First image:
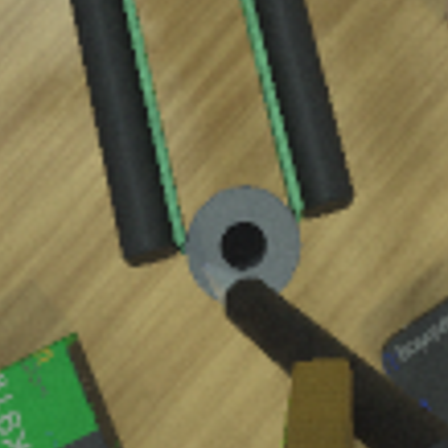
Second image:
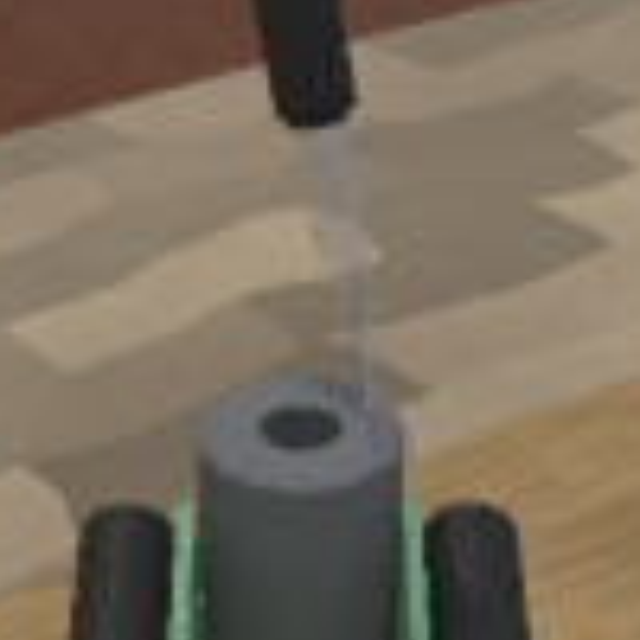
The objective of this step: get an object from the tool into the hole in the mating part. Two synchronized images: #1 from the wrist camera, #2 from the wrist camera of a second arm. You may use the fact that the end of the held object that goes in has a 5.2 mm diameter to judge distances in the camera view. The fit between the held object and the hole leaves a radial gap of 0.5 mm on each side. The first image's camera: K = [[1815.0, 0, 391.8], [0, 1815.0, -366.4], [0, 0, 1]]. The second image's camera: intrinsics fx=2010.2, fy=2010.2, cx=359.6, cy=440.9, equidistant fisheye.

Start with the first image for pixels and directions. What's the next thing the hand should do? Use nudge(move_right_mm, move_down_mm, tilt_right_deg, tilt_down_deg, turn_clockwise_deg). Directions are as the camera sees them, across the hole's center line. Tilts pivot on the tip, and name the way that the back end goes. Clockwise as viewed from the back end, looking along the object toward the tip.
nudge(4.8, -2.6, -14, -8, 0)
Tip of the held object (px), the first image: (206, 267)
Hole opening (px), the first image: (243, 245)
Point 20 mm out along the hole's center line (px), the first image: (243, 249)
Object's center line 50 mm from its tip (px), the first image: (311, 356)
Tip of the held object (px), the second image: (373, 406)
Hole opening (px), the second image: (300, 427)
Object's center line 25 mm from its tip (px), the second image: (309, 72)
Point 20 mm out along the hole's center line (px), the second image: (303, 176)
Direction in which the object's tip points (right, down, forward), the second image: [0.18, 0.92, 0.36]
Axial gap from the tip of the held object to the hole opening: 1.0 mm
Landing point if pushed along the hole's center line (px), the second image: (373, 418)
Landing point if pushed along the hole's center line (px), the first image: (206, 267)
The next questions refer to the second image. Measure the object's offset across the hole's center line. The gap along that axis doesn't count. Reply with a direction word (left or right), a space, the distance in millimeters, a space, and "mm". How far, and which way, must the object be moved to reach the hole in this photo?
left 5.3 mm
